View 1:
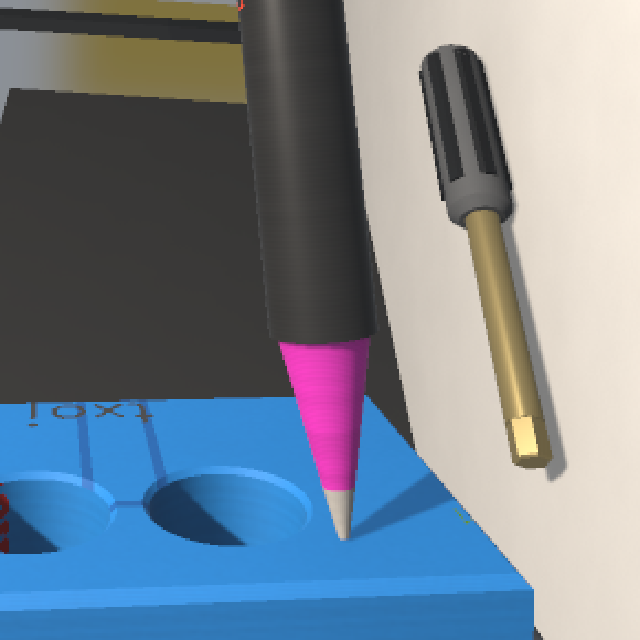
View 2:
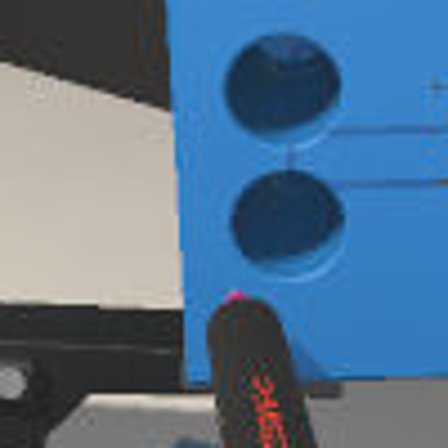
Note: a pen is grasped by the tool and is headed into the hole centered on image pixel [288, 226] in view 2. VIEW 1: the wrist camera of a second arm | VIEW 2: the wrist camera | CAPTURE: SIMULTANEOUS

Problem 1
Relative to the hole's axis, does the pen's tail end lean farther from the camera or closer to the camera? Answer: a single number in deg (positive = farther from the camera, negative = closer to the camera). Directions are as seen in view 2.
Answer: -6
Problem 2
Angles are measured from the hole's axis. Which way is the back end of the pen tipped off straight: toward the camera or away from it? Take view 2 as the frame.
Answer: The back end is tipped toward the camera.
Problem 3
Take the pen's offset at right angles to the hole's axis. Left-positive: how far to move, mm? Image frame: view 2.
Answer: -6 mm
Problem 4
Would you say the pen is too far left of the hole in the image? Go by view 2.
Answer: Yes
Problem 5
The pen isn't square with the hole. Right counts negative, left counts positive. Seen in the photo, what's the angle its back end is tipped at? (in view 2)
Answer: -6°
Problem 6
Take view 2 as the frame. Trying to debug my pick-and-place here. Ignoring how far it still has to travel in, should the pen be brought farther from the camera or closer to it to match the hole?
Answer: Closer
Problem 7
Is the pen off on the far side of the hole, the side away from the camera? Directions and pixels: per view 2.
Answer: Yes
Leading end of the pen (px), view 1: (344,537)
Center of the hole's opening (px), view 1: (227,502)
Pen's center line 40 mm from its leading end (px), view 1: (296,69)
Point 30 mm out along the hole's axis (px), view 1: (230,175)
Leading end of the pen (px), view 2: (235,292)
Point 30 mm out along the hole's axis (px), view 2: (283,318)
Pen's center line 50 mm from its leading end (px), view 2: (267,437)
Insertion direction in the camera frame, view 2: [0.00, -0.28, 0.96]
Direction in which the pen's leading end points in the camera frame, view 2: [-0.12, -0.20, 0.97]
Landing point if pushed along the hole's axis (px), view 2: (235,291)
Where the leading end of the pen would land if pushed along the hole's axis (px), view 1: (344,539)
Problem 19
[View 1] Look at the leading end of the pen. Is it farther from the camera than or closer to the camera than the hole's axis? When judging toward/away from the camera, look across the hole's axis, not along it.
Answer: Closer
